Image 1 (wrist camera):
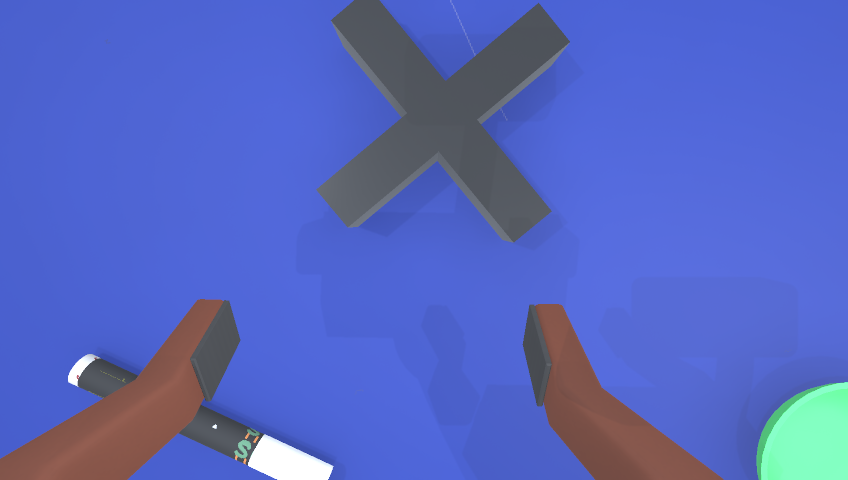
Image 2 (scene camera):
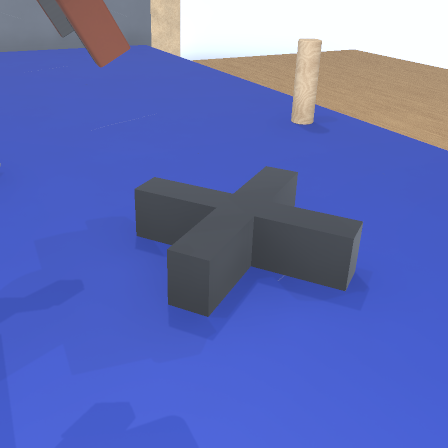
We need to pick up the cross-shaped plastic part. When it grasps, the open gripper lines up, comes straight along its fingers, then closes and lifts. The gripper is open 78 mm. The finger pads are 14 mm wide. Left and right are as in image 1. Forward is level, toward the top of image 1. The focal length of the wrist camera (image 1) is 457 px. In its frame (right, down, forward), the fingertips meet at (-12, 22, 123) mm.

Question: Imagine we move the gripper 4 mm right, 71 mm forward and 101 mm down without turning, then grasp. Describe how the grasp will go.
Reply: A finger hits the cross-shaped plastic part on the way in.

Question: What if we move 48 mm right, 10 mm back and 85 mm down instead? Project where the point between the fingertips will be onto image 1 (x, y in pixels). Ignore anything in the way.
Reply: (504, 303)

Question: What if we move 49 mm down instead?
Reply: (393, 293)
